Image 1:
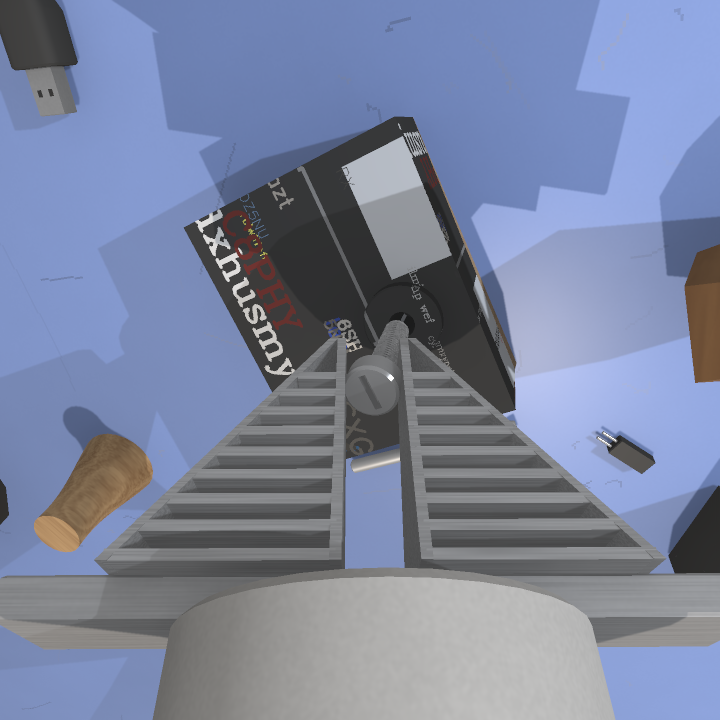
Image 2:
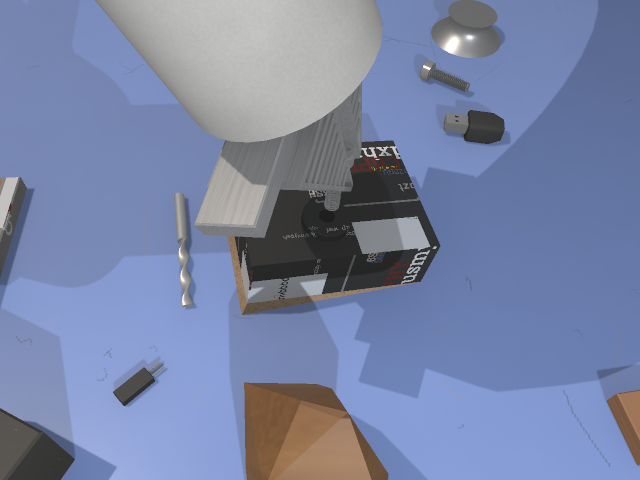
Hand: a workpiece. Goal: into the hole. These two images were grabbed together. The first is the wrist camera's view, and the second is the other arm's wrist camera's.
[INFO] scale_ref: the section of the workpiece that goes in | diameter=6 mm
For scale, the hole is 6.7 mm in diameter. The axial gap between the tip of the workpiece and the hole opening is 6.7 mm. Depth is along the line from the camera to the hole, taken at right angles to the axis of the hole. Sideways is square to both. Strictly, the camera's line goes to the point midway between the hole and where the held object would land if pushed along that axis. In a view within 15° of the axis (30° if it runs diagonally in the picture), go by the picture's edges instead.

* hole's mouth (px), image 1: (401, 324)
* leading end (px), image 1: (397, 330)
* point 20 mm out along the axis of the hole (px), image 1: (386, 354)
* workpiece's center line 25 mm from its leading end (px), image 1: (374, 382)
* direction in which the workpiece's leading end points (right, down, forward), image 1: [0.24, -0.46, 0.86]
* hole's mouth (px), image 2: (327, 216)
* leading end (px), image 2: (331, 205)
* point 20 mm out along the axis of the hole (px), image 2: (336, 181)
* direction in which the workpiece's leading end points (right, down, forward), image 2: [-0.07, 0.62, 0.78]
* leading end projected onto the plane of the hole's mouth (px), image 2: (328, 216)
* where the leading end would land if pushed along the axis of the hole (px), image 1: (401, 322)

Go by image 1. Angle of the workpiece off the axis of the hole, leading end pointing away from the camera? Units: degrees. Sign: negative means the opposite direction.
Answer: -5

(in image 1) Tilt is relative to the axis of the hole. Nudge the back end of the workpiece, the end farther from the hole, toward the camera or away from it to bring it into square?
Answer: Toward the camera

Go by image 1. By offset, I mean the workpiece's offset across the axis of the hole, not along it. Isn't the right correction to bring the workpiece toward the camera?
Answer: No

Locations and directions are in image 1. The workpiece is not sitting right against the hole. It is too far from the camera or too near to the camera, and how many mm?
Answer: Too near to the camera, by 0.7 mm.
